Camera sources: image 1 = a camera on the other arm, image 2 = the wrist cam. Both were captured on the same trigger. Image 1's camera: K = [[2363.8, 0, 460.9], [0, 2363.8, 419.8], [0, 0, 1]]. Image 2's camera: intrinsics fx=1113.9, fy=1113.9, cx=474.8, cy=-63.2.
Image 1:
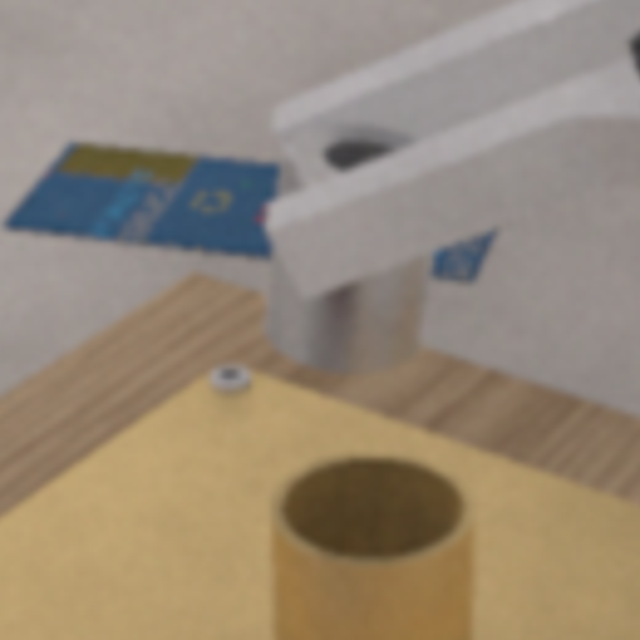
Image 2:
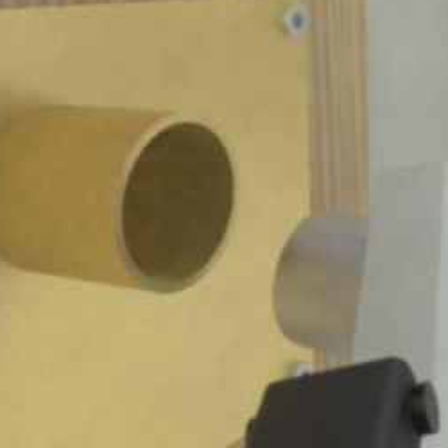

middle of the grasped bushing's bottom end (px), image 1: (342, 332)
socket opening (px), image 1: (373, 506)
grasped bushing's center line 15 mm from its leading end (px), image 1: (356, 226)
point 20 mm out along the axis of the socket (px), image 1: (372, 365)
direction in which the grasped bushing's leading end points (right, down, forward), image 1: [-0.13, 0.84, 0.52]
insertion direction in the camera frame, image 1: [-0.02, 0.85, 0.53]
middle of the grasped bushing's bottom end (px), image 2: (321, 276)
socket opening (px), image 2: (181, 201)
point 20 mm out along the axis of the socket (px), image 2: (293, 213)
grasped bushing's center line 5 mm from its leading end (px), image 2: (347, 283)
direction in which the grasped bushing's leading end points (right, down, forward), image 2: [-0.82, -0.03, 0.57]
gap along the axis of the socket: 14.9 mm
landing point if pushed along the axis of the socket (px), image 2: (241, 264)
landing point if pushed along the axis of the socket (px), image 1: (344, 433)
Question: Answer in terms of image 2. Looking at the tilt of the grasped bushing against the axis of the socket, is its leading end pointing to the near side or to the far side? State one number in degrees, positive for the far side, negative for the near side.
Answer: 4.6
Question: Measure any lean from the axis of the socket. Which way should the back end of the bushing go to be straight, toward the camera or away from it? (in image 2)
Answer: Away from the camera, by 4.6°.
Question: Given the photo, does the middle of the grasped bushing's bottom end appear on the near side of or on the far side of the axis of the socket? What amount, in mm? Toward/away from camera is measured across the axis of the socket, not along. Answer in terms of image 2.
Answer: 15.5 mm to the far side
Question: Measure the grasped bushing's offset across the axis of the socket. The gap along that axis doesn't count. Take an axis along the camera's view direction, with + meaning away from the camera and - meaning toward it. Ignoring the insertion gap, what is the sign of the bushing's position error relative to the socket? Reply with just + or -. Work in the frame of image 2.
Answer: +
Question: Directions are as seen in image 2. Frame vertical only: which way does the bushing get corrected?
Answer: Toward the top
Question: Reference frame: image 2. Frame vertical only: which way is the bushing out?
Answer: Toward the bottom
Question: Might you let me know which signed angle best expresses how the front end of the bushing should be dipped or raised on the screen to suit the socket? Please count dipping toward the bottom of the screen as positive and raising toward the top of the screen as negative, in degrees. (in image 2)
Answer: +5.0°
